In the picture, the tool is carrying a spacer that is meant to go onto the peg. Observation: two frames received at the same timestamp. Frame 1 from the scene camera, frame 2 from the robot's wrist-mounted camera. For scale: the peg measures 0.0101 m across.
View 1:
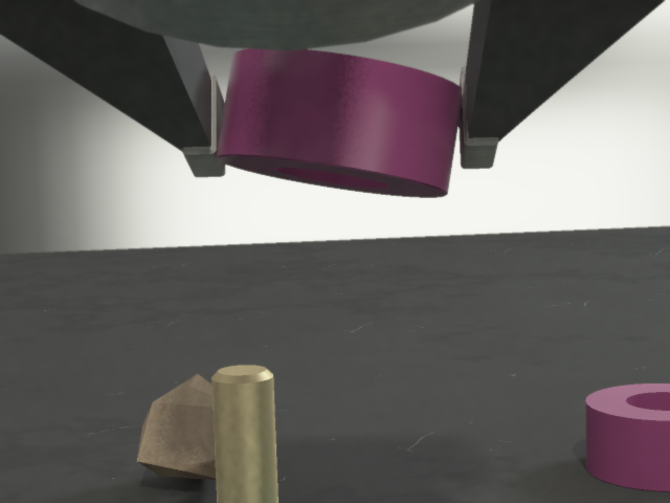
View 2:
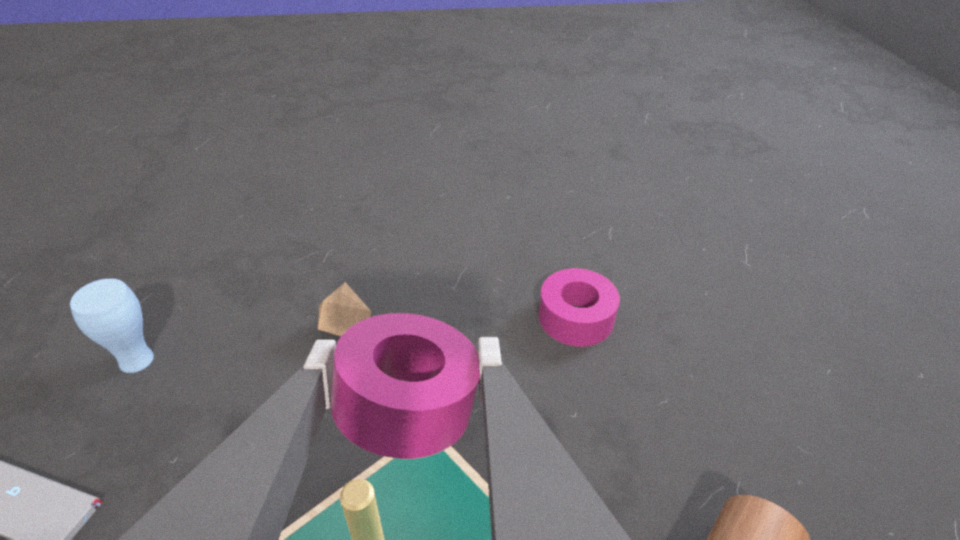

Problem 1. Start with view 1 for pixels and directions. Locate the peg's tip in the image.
[242, 370]
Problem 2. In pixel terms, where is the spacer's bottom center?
[331, 178]
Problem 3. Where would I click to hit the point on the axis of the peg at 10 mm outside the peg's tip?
[239, 309]
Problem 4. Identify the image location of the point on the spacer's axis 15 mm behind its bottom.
[345, 89]
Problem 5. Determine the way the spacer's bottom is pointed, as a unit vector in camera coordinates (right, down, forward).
[-0.15, 0.99, -0.04]
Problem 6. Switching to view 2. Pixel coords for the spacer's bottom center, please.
[401, 404]
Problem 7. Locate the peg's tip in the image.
[356, 492]
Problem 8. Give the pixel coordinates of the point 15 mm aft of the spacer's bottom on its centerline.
[408, 363]
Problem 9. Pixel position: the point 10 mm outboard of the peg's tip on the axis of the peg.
[351, 475]
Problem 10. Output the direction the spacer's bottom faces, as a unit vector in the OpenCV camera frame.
[-0.19, 0.84, 0.51]
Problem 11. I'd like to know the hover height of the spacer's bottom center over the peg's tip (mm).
30.1 mm
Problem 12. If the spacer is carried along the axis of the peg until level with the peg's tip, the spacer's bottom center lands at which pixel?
[409, 460]
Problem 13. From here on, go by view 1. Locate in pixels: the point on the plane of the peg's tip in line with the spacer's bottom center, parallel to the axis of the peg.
[337, 354]
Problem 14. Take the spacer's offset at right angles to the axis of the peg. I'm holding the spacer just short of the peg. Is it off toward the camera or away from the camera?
It's off away from the camera.
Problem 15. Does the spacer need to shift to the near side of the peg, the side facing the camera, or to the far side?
near
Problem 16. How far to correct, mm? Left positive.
16.0 mm
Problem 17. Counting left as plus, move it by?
16.0 mm
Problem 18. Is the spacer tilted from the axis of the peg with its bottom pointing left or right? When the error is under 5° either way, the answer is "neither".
Left
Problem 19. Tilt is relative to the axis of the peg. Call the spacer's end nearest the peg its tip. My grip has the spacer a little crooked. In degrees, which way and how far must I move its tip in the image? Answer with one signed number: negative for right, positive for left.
-11°
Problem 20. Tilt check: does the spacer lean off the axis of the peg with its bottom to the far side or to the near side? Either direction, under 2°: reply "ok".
Near side
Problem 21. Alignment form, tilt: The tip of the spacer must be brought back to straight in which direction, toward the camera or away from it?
The tip must be brought back 10° away from the camera.
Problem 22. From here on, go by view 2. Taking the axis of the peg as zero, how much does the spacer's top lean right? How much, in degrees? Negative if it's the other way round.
13
